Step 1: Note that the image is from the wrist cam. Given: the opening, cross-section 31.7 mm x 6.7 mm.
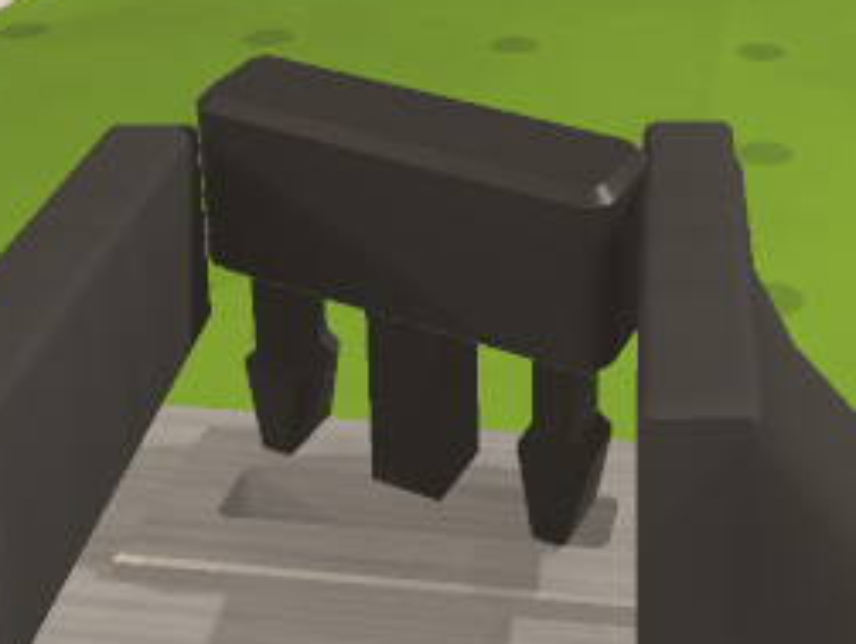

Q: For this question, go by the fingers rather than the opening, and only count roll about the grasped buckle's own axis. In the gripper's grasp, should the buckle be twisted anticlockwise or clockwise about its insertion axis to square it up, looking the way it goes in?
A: Anticlockwise

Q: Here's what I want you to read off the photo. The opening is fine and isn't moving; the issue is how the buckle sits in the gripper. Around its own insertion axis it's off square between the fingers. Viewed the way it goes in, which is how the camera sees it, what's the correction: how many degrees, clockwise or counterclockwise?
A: 23 degrees counterclockwise

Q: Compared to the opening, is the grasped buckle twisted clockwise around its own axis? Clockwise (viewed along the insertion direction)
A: Yes

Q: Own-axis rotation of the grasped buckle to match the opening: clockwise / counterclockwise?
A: Counterclockwise

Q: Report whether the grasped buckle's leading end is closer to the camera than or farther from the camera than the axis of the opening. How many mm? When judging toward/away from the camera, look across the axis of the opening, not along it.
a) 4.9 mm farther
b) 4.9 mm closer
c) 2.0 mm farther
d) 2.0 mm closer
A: c

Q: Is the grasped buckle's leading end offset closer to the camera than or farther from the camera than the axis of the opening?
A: Farther

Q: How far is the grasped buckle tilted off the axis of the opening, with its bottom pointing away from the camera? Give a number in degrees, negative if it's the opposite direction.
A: 7

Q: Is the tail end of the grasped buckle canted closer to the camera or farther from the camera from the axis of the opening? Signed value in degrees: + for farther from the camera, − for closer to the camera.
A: -7
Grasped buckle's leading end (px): (426, 470)
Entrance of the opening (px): (419, 506)
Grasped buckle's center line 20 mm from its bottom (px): (420, 262)
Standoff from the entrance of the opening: 1.8 mm
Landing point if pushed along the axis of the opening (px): (426, 490)
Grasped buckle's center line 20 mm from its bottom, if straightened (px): (421, 247)
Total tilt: 7°
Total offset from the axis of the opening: 2.1 mm
